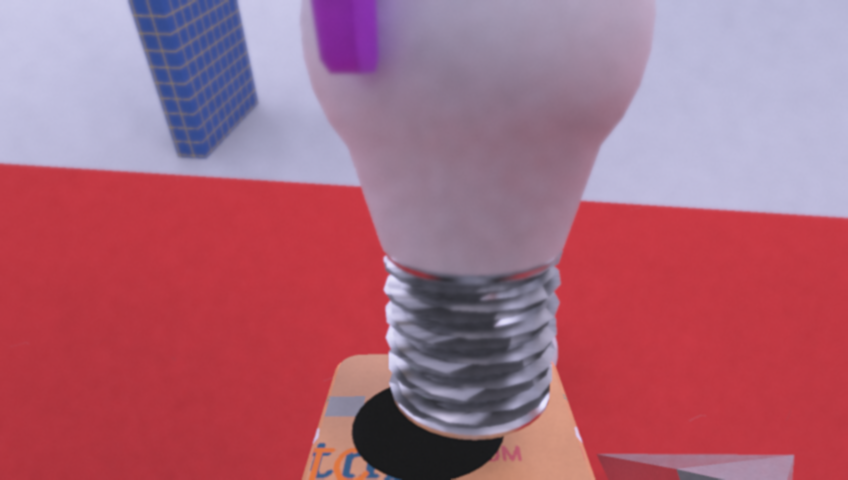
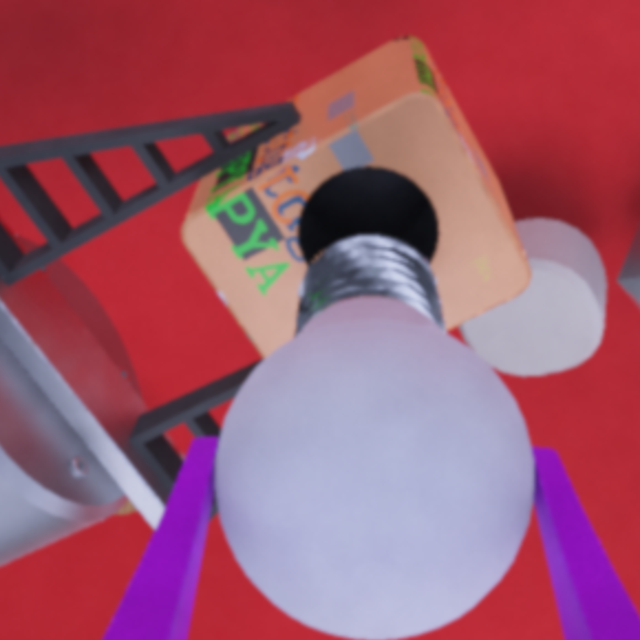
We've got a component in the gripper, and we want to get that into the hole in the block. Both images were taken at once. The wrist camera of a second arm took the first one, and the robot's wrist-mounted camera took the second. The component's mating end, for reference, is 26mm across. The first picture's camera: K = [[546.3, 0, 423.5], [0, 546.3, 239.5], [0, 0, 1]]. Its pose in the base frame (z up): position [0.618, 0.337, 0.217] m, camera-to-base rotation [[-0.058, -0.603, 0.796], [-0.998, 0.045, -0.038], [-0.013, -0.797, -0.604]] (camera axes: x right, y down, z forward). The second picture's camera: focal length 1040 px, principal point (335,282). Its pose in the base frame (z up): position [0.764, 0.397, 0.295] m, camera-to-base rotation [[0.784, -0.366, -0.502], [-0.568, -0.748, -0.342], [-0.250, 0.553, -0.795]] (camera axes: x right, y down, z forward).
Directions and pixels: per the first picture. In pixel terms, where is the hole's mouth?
(428,424)

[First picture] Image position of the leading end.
(470,388)

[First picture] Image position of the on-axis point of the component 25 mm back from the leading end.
(471,244)

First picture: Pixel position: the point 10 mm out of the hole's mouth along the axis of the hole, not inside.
(426,375)

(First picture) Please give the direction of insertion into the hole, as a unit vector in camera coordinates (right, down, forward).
[0.03, 0.94, 0.35]

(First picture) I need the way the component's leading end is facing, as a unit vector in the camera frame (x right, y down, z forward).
[0.02, 0.93, 0.36]

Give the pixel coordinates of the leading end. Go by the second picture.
(368,297)

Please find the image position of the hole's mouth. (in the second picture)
(368,233)

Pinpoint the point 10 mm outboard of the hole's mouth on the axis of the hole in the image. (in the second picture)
(368,255)

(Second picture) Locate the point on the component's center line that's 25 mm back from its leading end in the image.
(370,366)

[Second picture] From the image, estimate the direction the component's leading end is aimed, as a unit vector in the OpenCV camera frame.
[0.02, -0.43, 0.90]

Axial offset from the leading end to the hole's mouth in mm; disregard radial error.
10.2 mm

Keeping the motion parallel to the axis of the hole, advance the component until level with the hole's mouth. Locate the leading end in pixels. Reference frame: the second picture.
(368,273)

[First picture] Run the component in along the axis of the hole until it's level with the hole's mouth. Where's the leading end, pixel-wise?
(470,439)

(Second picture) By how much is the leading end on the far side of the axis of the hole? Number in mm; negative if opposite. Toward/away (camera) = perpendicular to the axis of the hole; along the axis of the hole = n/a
8.2

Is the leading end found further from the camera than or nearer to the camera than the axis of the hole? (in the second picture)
Further

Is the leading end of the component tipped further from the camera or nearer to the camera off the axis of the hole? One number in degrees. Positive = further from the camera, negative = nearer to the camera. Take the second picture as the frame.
0

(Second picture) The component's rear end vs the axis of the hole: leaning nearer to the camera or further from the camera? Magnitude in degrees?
0°
